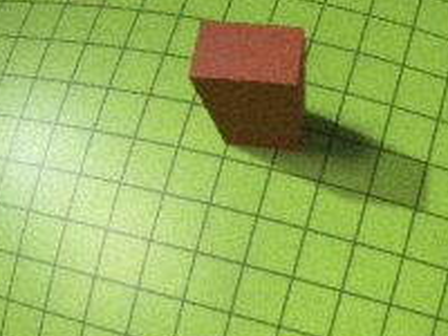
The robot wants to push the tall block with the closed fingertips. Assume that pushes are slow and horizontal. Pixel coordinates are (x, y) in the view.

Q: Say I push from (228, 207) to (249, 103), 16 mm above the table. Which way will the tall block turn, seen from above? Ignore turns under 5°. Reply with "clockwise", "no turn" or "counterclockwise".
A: clockwise
